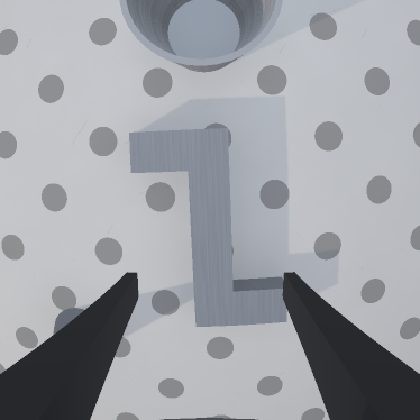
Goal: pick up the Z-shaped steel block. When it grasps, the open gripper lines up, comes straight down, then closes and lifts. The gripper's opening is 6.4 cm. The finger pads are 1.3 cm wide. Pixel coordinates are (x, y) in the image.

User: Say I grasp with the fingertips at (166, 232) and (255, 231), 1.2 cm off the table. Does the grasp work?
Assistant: Yes
